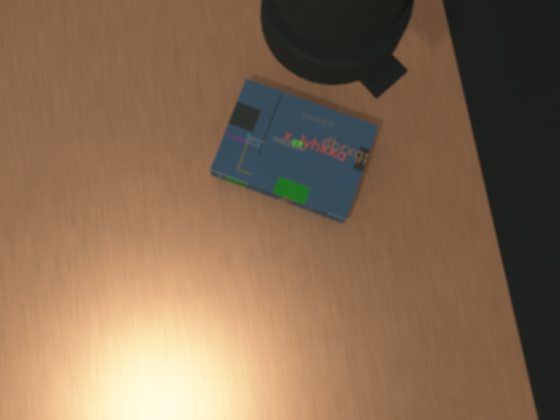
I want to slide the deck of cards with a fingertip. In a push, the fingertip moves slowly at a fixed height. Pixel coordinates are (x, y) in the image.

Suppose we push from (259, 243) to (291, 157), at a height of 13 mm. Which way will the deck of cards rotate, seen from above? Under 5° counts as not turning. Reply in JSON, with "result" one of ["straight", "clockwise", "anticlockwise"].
{"result": "straight"}
